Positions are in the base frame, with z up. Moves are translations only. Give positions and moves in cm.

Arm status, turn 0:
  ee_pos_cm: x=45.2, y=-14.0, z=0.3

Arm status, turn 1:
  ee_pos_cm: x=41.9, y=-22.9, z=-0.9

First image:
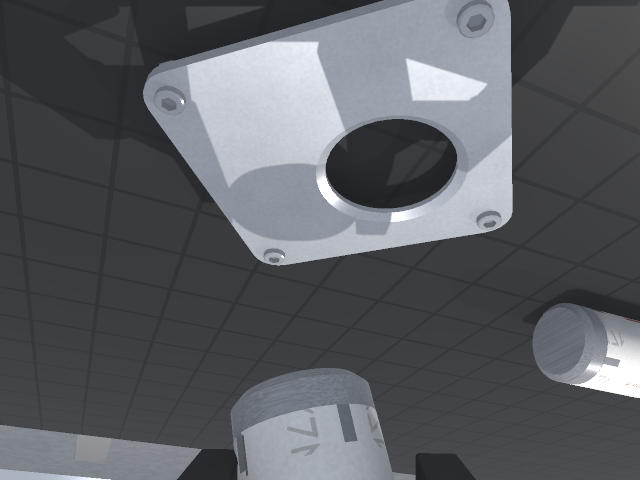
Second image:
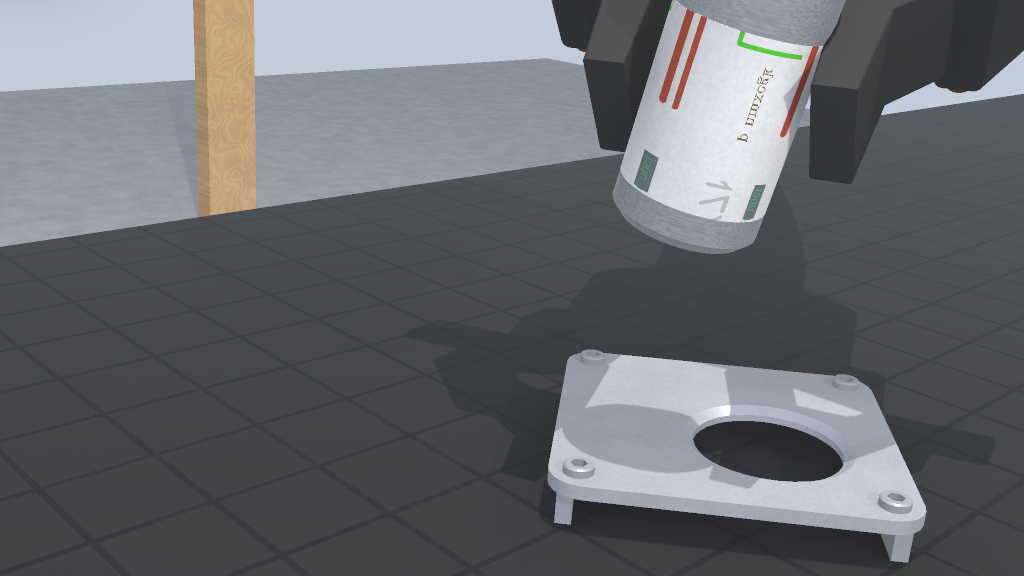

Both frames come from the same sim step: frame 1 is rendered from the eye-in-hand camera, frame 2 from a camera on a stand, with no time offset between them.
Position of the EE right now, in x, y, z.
x=41.9, y=-22.9, z=-0.9
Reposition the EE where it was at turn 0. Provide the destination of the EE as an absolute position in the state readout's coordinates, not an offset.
x=45.2, y=-14.0, z=0.3
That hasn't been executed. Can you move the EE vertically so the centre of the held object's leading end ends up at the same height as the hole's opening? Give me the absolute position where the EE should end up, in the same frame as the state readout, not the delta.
x=41.9, y=-22.9, z=-5.2
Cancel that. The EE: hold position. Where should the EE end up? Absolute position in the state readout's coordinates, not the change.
x=41.9, y=-22.9, z=-0.9
